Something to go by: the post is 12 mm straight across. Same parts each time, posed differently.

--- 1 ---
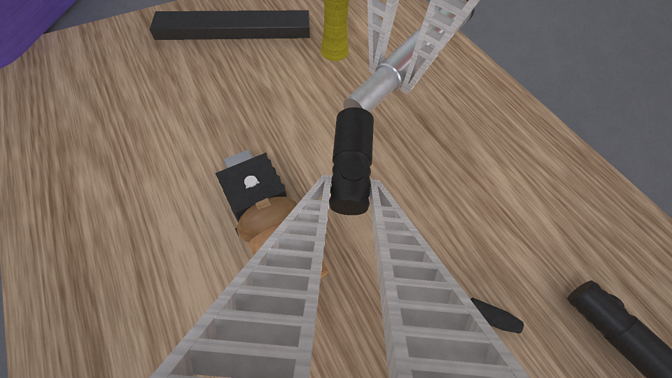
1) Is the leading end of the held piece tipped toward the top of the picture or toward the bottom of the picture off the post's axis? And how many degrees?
Up, 32 deg

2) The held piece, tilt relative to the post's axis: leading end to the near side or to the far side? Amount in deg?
Far side, 13 deg

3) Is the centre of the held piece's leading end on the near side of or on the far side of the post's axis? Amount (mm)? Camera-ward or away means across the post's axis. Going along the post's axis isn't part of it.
Near side, 2.5 mm

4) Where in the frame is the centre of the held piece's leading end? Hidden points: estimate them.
(355, 119)

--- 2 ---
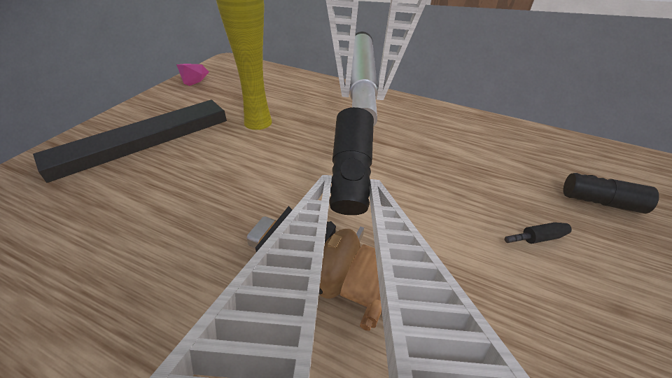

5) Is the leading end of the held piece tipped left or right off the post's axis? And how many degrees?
Right, 4 deg

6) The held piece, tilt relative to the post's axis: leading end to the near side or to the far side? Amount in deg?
Near side, 21 deg

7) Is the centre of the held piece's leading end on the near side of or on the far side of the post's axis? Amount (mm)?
Near side, 7.2 mm

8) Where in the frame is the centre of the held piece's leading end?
(355, 119)

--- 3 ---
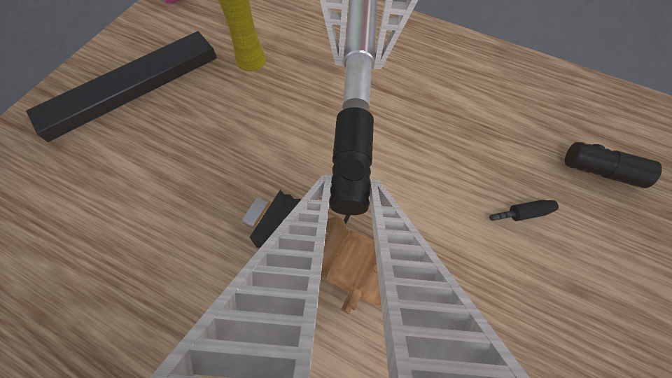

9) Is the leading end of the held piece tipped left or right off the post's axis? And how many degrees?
0 deg

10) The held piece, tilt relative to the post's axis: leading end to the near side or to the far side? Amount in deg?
0 deg

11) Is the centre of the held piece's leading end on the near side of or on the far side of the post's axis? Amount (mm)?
0.0 mm

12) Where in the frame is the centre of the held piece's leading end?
(355, 119)

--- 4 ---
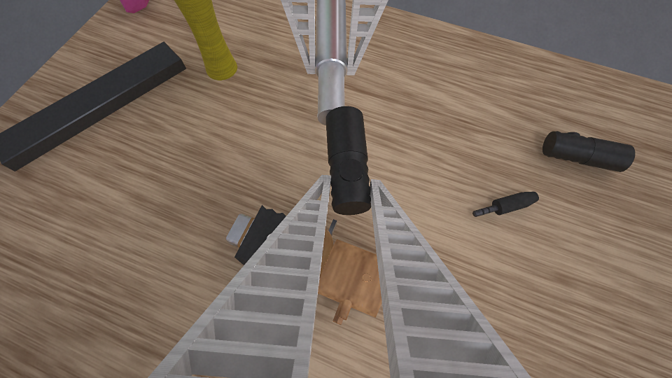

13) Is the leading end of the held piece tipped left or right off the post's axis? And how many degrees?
Left, 3 deg

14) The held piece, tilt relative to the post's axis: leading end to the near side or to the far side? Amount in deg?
0 deg

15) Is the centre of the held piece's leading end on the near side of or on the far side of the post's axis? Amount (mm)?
Near side, 1.1 mm

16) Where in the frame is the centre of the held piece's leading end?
(344, 117)

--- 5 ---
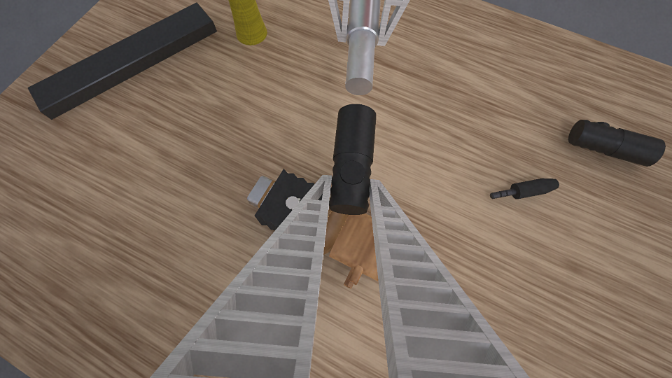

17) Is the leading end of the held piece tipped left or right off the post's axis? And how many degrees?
Right, 1 deg

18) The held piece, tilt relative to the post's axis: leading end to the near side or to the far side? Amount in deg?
Near side, 3 deg

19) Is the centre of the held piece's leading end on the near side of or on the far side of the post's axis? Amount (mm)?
Near side, 0.4 mm

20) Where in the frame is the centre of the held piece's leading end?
(357, 114)
